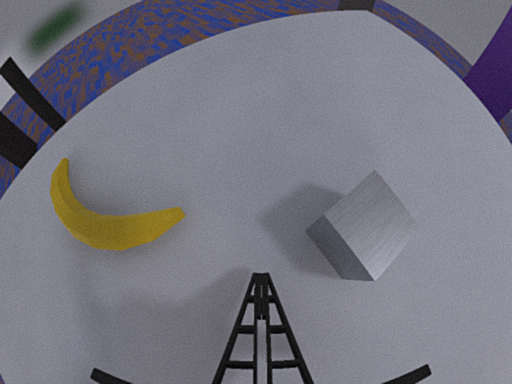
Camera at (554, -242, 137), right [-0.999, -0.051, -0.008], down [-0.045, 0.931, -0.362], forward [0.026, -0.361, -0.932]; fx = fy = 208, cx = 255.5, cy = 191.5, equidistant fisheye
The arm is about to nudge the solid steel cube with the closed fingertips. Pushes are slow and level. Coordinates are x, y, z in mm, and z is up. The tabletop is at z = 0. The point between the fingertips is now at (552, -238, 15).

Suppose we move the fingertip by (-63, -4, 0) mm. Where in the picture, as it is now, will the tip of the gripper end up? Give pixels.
(361, 267)

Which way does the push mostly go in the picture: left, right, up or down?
right

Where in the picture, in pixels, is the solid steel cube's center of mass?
(359, 229)

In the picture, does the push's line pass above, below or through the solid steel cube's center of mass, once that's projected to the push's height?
Below it

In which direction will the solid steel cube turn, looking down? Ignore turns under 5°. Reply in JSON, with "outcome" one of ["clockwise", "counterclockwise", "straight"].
{"outcome": "counterclockwise"}
